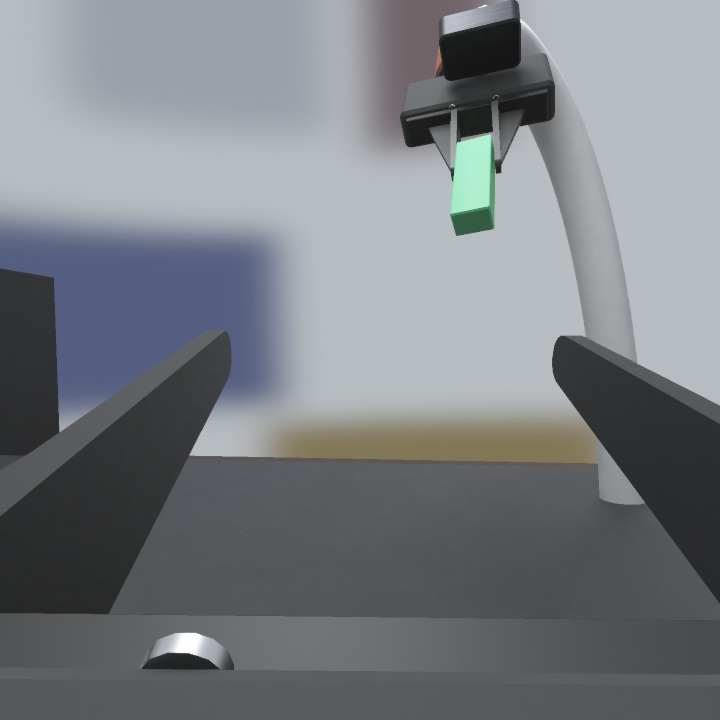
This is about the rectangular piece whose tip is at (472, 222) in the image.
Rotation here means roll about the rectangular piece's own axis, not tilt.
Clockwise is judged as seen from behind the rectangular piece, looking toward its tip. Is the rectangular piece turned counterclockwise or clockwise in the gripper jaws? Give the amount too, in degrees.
clockwise, 5.2 degrees
